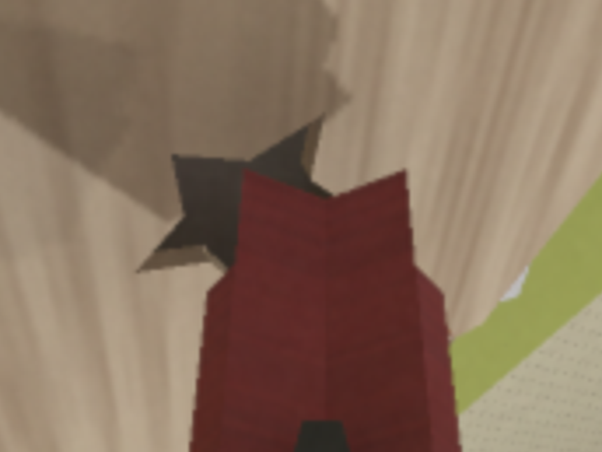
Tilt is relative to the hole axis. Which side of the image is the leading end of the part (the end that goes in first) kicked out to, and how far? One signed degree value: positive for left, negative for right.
-17.6°
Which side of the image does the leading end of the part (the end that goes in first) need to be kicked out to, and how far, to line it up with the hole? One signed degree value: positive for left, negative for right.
17.6°
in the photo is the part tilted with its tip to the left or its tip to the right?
right
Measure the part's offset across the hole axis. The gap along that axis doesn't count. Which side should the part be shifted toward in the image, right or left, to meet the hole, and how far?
Left, 7.5 mm
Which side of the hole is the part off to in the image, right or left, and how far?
Right, 7.5 mm
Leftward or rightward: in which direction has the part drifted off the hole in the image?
Rightward
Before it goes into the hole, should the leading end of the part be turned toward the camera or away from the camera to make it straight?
toward
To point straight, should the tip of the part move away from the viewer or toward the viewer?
toward
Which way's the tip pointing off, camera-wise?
Away from the camera.
